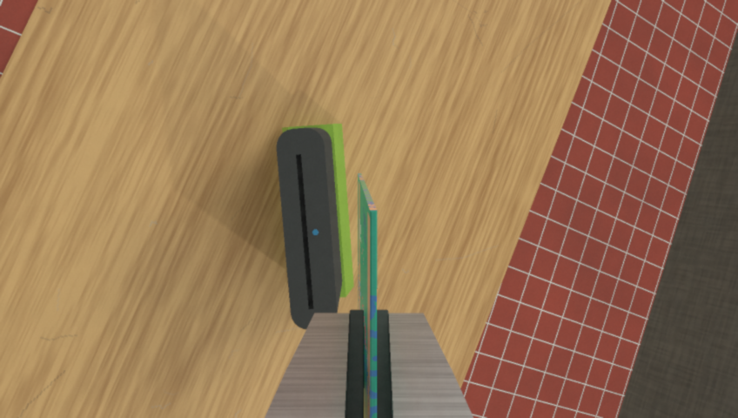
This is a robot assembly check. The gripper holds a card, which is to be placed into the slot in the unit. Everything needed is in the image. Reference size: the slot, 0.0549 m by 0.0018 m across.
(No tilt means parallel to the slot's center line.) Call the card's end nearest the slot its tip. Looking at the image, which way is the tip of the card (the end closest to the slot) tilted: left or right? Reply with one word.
left
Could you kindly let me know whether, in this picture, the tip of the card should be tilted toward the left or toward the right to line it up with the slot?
The tip should be tilted toward the right.
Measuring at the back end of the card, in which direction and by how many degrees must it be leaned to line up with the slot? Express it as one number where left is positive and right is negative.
+2°
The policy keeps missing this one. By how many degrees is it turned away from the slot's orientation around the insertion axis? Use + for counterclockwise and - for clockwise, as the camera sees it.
-4°
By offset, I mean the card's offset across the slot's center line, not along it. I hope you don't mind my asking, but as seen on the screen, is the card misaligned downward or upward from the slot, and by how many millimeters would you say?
Downward, 2 mm
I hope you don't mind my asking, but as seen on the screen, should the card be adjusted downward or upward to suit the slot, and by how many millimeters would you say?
Upward, 2 mm
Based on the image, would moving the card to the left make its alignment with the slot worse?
No
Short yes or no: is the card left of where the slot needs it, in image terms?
No
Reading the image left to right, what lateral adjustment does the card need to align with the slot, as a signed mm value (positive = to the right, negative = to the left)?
-20 mm
